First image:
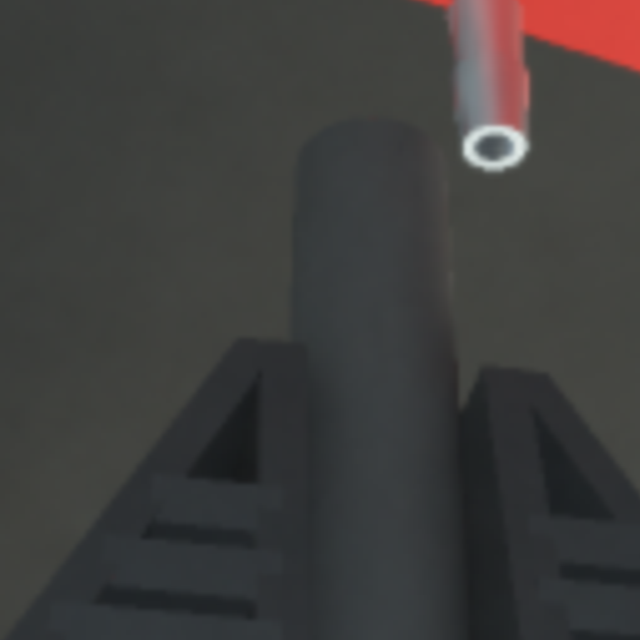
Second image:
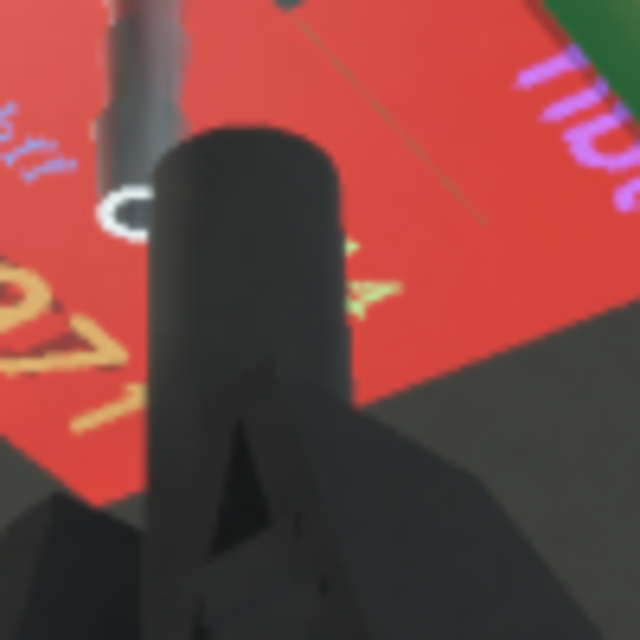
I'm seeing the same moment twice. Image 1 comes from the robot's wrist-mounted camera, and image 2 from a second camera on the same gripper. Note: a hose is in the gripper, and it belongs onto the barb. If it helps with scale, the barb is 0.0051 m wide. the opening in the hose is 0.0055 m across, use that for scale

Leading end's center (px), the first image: (370, 166)
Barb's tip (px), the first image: (494, 147)
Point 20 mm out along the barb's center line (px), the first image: (515, 431)
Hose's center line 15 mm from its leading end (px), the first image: (372, 376)
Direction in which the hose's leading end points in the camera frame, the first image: [-0.01, -0.67, 0.74]
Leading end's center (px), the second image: (245, 183)
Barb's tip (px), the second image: (138, 214)
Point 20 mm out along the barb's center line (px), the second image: (121, 572)
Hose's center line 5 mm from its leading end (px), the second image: (247, 268)
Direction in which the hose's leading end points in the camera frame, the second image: [-0.02, -0.70, 0.71]
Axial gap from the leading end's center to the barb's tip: 2.9 mm
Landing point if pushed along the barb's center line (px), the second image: (245, 138)
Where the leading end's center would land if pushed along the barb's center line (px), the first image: (370, 130)
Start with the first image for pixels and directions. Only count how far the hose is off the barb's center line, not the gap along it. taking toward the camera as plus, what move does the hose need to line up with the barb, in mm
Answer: -1.9 mm
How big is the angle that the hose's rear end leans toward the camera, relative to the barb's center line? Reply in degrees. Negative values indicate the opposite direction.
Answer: 1
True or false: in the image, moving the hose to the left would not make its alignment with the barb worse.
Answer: False
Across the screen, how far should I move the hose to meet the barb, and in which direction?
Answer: 7.5 mm to the right
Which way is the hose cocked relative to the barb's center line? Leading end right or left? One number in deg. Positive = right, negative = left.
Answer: -1
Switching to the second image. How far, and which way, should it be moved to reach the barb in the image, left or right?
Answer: 5.1 mm left
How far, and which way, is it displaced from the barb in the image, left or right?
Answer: 5.1 mm right
